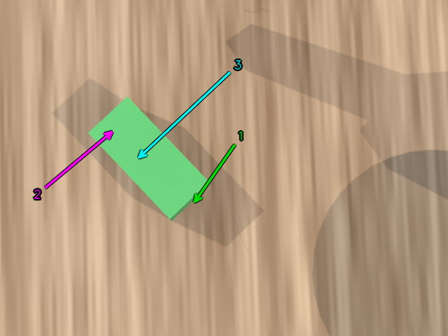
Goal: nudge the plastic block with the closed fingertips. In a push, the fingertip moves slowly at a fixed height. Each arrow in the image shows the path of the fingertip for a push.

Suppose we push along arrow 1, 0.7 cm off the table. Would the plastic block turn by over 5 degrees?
Yes.
